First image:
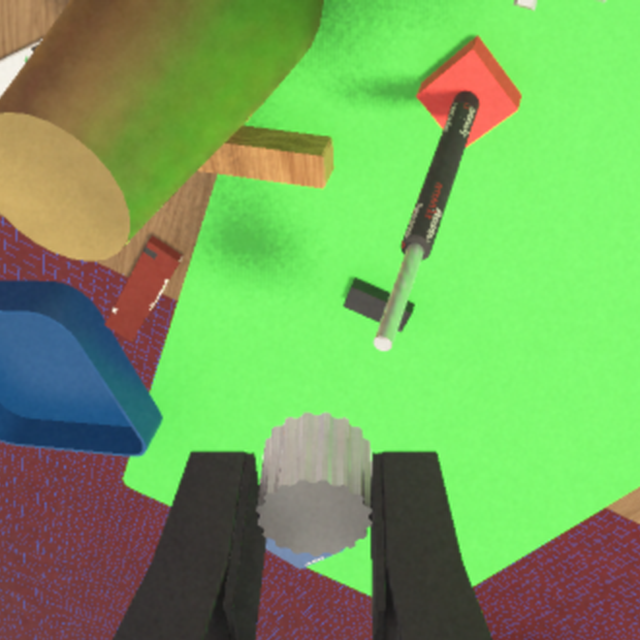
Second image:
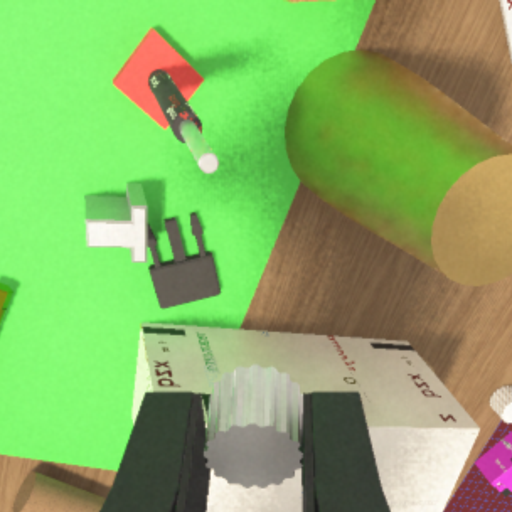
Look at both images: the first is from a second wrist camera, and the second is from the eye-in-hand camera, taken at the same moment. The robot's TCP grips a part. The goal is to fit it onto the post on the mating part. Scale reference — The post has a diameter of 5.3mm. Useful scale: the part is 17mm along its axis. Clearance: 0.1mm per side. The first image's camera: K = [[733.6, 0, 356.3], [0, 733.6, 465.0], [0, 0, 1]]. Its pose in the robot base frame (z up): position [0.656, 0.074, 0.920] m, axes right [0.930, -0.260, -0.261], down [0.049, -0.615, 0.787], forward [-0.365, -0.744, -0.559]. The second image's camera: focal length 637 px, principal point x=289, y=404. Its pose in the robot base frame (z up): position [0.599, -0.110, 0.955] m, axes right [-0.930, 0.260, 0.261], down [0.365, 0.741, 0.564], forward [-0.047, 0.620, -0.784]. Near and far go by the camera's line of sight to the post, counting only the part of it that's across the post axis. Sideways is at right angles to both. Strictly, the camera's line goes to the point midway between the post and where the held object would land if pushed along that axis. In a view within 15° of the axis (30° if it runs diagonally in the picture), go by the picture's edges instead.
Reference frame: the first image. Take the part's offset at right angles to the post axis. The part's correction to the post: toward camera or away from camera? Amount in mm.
Away from camera, 33.3 mm.

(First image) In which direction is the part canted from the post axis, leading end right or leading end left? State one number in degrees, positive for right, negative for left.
-12

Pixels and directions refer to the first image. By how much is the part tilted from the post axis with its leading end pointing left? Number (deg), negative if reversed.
+12

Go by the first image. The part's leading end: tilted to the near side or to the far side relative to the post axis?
Far side

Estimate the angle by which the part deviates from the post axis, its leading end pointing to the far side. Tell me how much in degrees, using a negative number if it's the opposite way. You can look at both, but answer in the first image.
+13
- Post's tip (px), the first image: x=382, y=345
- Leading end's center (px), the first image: x=318, y=452
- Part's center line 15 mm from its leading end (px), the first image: x=314, y=512
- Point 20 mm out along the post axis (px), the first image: x=363, y=398
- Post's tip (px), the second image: x=209, y=163
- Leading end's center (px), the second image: x=256, y=399
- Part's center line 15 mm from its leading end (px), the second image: x=254, y=450
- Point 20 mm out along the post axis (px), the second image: x=222, y=185
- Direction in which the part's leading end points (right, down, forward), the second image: [0.00, -0.71, 0.71]
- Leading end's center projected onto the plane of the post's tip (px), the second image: x=209, y=280
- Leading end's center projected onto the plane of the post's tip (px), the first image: x=395, y=245

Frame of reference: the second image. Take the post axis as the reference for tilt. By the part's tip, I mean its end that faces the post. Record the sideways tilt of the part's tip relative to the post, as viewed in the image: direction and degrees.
Right, 17°

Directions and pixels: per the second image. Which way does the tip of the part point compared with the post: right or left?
Right
